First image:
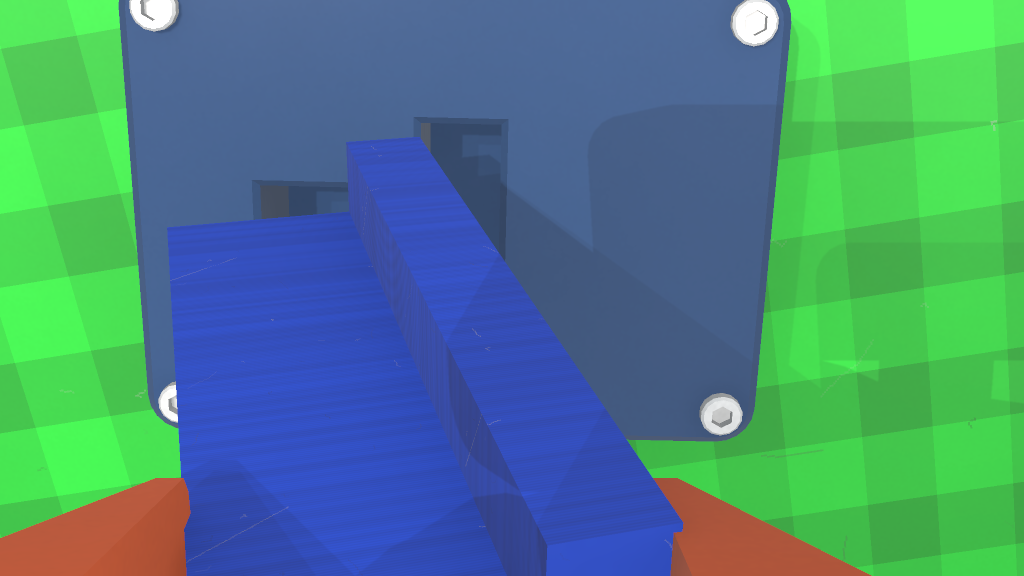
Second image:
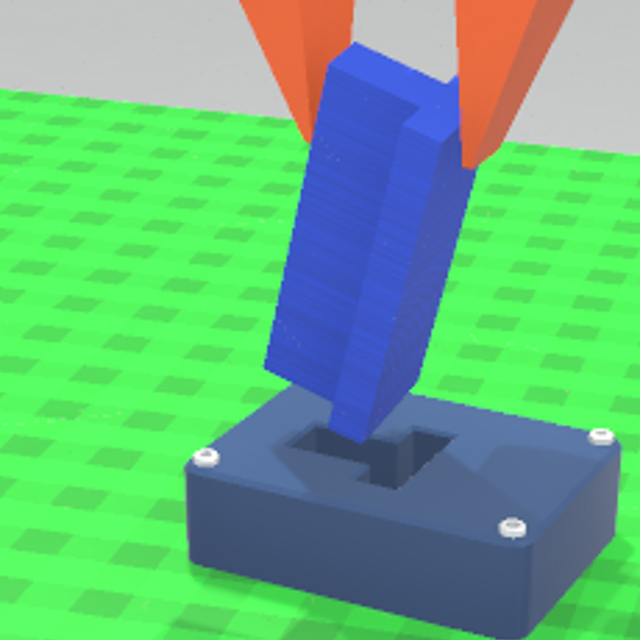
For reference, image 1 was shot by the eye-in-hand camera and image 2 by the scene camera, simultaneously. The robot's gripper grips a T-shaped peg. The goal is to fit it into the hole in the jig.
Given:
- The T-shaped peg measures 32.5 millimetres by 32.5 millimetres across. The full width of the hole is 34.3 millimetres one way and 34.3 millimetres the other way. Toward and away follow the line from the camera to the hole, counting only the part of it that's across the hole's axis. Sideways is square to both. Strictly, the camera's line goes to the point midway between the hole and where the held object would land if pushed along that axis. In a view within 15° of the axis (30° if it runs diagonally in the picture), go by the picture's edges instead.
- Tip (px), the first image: (300, 263)
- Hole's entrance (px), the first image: (380, 241)
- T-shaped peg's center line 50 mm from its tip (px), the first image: (364, 476)
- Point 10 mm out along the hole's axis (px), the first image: (372, 260)
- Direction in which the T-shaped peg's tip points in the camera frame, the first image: [-0.28, -0.42, 0.86]
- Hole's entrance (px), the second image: (363, 447)
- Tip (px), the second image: (333, 383)
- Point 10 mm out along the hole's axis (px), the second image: (363, 409)
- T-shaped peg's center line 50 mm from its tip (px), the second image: (374, 212)
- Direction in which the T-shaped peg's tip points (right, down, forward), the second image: [-0.24, 0.67, 0.71]
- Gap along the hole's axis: 14.7 mm
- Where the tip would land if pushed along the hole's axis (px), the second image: (332, 438)
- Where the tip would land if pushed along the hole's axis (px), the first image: (318, 234)

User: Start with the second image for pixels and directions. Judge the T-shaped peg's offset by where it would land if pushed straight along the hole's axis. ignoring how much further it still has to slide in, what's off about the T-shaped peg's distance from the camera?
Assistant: it's too far

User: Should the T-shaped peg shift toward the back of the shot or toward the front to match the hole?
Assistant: Toward the front

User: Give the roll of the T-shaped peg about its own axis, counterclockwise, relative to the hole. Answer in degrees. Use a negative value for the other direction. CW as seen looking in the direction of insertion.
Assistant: 1

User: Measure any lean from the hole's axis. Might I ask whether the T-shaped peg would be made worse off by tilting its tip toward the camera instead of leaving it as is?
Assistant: No
